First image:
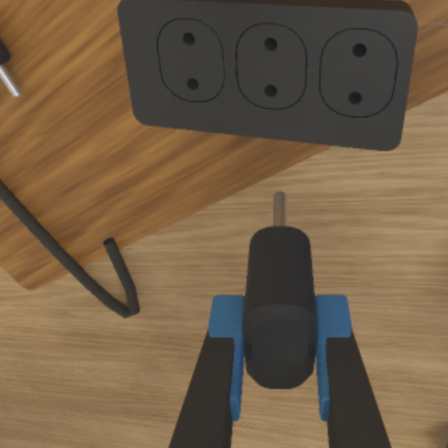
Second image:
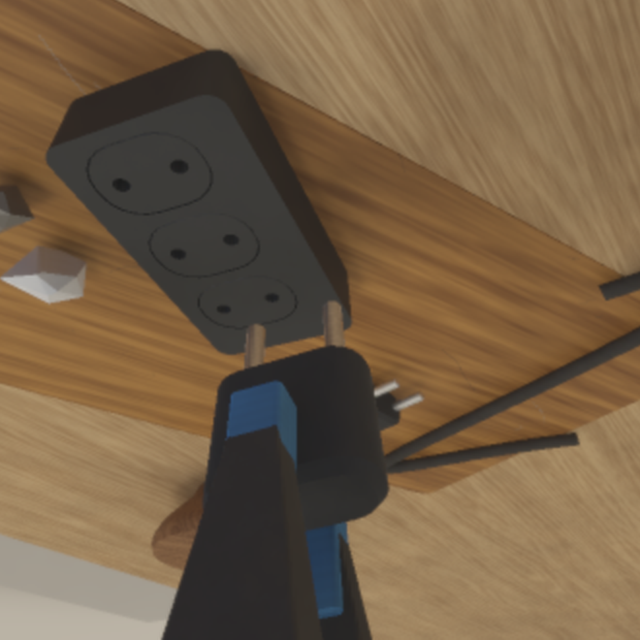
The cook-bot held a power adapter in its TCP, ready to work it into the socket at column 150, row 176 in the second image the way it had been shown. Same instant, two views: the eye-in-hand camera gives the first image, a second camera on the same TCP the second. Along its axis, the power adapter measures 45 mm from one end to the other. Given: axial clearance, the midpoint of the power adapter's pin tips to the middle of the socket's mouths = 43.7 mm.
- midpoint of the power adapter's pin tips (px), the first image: [280, 218]
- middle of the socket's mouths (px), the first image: [357, 74]
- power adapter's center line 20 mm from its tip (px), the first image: [280, 268]
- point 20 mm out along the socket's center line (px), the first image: [354, 94]
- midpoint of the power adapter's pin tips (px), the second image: [293, 318]
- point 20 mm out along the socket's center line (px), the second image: [136, 228]
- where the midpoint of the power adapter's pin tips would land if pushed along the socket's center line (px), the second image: [292, 189]
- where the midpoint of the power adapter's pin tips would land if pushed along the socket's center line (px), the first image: [301, 151]
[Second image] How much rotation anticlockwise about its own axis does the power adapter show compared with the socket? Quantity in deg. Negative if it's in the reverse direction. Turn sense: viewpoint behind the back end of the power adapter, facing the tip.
0.0
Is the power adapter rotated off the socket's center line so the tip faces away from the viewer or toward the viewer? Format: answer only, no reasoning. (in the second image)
away
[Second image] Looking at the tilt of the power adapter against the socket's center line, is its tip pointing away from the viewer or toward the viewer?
away
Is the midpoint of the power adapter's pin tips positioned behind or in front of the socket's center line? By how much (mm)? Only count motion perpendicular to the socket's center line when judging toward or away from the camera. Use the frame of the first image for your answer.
38.6 mm behind
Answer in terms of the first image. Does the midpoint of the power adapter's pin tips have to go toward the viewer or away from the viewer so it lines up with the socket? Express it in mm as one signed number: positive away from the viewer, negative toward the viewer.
-38.6
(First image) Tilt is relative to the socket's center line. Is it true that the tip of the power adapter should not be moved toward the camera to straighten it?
Yes
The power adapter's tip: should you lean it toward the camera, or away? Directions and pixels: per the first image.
away
